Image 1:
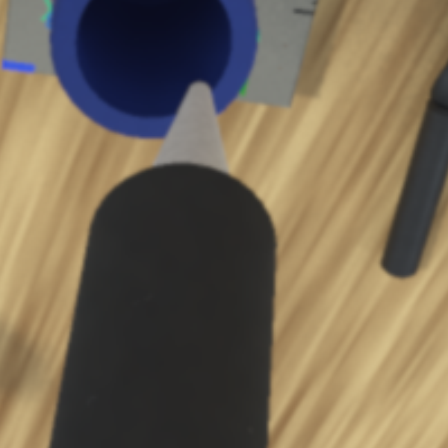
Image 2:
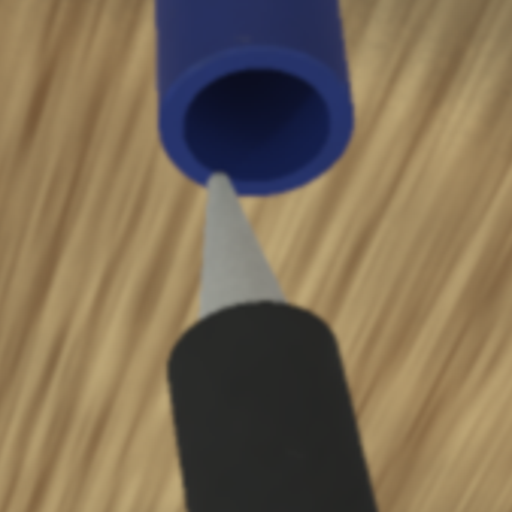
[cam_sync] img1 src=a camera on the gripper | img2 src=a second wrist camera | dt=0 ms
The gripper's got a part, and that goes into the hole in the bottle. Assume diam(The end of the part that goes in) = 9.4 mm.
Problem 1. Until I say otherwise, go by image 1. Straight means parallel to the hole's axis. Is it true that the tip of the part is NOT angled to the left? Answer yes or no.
yes
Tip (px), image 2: [218, 181]
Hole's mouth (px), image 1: [153, 44]
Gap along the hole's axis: 7.9 mm
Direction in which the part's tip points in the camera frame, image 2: [-0.14, -0.64, 0.76]
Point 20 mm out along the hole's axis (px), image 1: [155, 164]

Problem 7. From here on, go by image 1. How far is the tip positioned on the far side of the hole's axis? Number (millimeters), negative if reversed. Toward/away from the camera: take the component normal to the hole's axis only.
0.6

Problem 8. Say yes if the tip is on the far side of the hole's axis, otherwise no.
Yes
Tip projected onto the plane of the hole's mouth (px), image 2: [215, 127]

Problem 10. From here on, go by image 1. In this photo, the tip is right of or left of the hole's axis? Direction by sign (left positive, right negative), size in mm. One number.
-3.9
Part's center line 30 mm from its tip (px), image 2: [264, 421]
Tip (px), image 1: [199, 92]
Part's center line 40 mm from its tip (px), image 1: [165, 385]
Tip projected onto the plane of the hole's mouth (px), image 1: [197, 48]
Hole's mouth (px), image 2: [256, 126]
